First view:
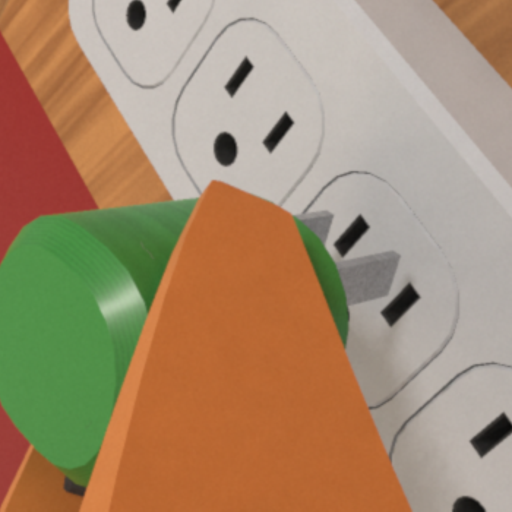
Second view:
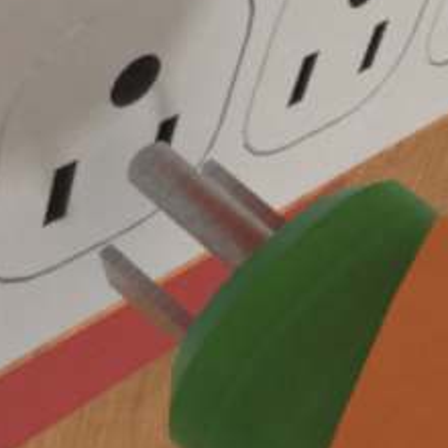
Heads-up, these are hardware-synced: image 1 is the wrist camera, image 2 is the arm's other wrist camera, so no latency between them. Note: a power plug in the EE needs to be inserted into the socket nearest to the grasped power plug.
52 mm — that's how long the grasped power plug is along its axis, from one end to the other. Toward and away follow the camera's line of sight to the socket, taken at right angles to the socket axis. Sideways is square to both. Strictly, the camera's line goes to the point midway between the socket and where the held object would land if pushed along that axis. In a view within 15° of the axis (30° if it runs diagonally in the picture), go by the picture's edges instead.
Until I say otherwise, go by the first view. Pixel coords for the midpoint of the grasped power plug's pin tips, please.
(348, 282)
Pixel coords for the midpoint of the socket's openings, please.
(355, 290)
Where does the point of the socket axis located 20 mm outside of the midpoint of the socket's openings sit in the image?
(264, 312)
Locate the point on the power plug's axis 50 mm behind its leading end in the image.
(58, 350)
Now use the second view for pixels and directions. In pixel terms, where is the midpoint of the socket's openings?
(123, 128)
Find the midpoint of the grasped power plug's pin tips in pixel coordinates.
(151, 192)
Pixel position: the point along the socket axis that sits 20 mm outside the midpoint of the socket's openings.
(276, 257)
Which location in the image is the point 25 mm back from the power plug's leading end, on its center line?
(346, 359)
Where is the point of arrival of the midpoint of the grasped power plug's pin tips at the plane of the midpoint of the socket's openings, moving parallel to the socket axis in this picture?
(113, 159)
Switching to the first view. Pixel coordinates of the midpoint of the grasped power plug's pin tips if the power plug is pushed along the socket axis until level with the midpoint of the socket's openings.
(371, 277)
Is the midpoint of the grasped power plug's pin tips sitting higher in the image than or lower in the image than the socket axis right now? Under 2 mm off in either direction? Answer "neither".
neither
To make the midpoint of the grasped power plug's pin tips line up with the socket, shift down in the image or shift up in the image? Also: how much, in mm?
down, 1.3 mm
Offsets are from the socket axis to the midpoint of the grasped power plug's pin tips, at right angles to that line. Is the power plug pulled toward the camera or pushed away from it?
pulled
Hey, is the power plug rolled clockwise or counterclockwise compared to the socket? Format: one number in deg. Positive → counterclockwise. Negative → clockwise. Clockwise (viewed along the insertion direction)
+24
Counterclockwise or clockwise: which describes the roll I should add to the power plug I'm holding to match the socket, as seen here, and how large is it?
Clockwise, 24°.
